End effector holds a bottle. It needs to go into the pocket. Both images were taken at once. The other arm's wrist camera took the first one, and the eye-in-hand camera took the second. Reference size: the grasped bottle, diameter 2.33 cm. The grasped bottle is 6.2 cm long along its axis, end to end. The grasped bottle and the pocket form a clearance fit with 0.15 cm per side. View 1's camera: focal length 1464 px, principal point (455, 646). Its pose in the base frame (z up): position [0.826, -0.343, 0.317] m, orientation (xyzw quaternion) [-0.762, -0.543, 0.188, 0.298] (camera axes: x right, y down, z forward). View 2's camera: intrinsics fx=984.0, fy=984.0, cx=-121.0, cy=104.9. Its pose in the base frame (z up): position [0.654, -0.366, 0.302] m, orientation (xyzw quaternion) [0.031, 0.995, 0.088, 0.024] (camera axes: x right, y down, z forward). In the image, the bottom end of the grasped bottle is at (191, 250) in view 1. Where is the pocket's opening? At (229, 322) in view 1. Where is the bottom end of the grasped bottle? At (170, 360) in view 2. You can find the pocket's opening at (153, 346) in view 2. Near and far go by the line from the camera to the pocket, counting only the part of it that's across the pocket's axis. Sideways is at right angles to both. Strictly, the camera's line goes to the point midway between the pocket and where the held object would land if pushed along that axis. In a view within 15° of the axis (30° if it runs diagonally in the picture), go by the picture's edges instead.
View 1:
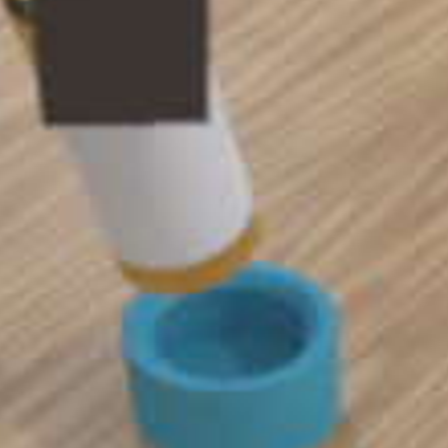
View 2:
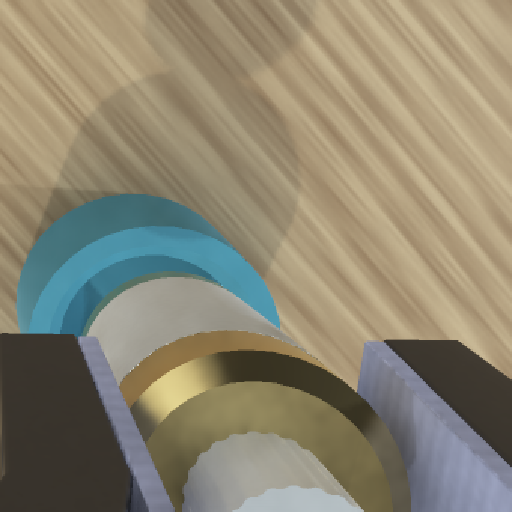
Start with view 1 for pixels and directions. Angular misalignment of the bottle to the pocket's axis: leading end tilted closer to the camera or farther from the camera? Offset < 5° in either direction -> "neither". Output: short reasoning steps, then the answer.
If it were straight, the bottle would be seen about 57° from end-on
It's seen about 50° from end-on
Its back end leans 57 - 50 = 7° closer to the camera, so its leading end points farther from the camera
Answer: Farther
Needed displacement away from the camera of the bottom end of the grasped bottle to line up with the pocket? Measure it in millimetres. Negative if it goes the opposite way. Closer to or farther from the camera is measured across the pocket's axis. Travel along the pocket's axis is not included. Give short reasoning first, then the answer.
View 1: leading end at (191, 250), pocket at (229, 322)
View 2: leading end at (170, 360), pocket at (153, 346)
Let g be the gap along the axis, d the offset away from view 1's camera, and s the offset to the right in view 1
s ≈ -5.0 mm
In view 1 it looks 11.4 mm out along the axis: 0.81 g + 0.59 d + 0.01 s = 11.4
In view 2 it looks 1.1 mm across the axis (right is positive): 0.81 d - 0.59 s = 1.1
Solving: g = 15.8 mm, d = -2.3 mm
Answer: +2.3
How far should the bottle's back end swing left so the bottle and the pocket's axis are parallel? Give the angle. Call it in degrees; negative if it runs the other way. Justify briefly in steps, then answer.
Leading end at (191, 250)
20 mm back along its center line: (152, 148)
If it were straight, that would be at (177, 133)
The difference has a component of 26.2 px left
At about 6.9 px/mm, that's 26.2 / 6.9 = 3.8 mm
Its back end leans asin(3.8 / 20) = 11° that way, so its leading end points right
Answer: -11
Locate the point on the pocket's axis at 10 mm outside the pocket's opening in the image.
(224, 272)
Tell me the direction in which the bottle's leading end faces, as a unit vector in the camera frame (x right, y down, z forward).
[0.13, 0.52, 0.84]
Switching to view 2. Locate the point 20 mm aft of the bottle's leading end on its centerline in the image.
(196, 402)
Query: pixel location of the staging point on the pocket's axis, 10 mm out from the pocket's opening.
(170, 378)
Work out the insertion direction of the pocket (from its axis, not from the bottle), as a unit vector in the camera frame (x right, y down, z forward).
[0.04, -0.18, 0.98]
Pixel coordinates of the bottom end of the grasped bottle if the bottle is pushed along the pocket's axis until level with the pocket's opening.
(142, 312)
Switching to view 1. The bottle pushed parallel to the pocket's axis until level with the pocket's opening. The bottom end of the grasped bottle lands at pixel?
(200, 333)
